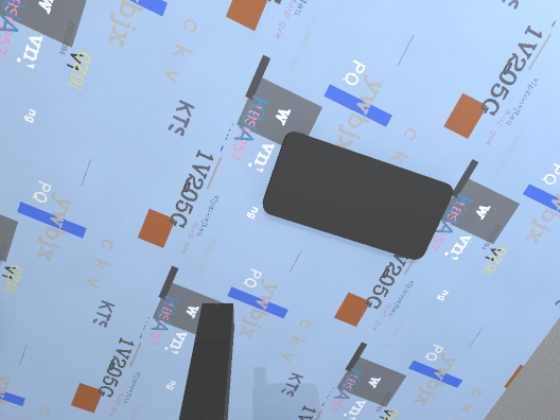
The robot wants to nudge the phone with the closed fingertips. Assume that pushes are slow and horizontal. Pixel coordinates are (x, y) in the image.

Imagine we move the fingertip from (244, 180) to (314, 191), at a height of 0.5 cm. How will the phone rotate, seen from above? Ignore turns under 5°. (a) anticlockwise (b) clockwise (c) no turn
c
